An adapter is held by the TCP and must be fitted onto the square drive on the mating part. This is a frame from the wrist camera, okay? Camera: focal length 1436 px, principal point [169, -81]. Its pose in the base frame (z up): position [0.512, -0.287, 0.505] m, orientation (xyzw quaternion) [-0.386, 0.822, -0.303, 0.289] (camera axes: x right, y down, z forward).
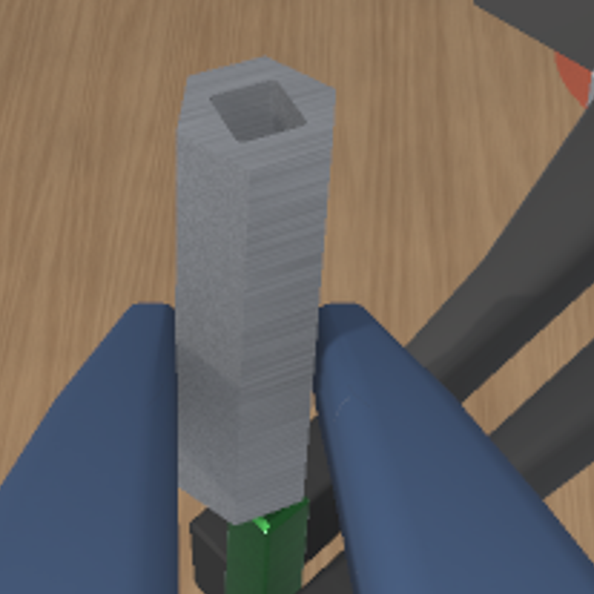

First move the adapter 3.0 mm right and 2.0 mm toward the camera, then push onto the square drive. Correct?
No. Turn the adapter 19 degrees counterclockwise, as seen from its tail end. Then make that move, and push it straight on.
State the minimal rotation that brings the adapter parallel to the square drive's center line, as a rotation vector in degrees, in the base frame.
[0, 0, 0]
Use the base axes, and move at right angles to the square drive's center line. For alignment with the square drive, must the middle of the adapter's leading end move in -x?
Yes
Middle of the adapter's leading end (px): [242, 462]
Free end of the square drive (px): [269, 493]
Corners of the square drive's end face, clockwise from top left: [234, 491], [269, 463], [304, 495], [268, 525]
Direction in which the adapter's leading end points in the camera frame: [0.00, 0.84, 0.54]
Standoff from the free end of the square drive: 2.1 mm
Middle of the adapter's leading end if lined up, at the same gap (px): [269, 481]
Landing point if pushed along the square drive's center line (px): [241, 475]
